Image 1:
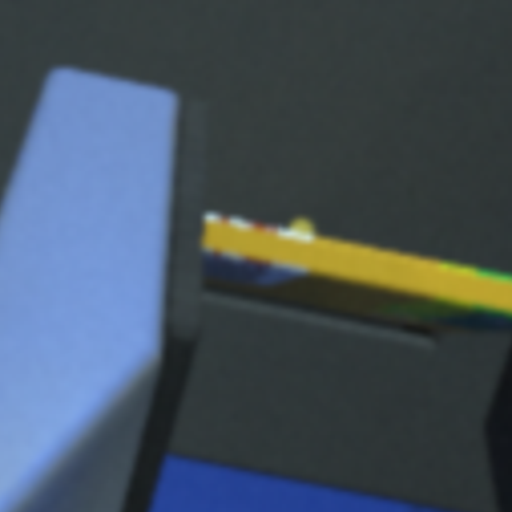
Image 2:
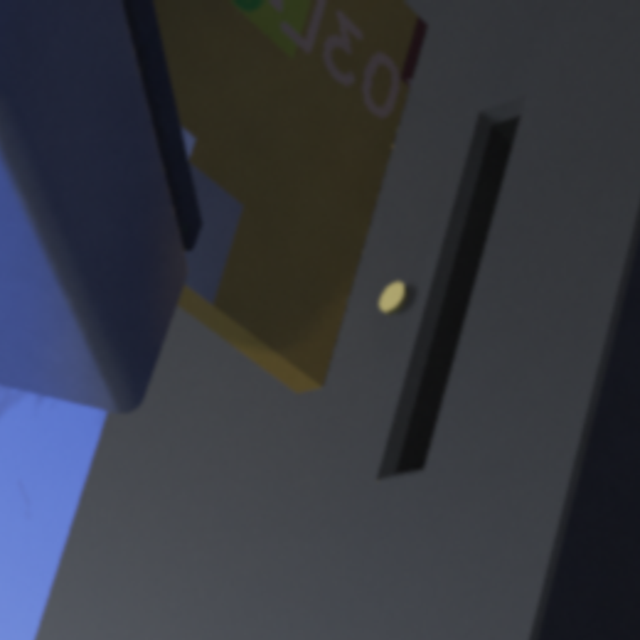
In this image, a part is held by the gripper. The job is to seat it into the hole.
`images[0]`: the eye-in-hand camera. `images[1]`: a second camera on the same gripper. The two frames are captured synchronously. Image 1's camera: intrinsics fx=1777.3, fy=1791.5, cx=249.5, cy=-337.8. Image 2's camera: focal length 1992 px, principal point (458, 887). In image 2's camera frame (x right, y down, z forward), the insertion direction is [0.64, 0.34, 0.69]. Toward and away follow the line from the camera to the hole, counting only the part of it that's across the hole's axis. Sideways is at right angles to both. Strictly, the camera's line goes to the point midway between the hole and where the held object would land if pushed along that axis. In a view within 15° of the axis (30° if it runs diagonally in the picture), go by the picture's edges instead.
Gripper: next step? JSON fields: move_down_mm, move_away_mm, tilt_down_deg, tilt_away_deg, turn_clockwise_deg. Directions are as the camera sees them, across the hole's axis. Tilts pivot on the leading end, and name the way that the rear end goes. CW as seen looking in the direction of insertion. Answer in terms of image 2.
{"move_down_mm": 0.1, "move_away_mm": -0.1, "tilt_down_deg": 0, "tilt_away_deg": 0, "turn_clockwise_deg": 0}
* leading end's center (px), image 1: (306, 289)
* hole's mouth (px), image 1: (290, 292)
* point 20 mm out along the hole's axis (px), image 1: (329, 282)
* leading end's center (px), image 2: (366, 207)
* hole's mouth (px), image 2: (452, 285)
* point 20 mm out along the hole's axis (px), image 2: (211, 76)
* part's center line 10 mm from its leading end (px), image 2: (241, 100)
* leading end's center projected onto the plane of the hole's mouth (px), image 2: (453, 282)
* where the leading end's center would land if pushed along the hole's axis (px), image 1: (292, 293)
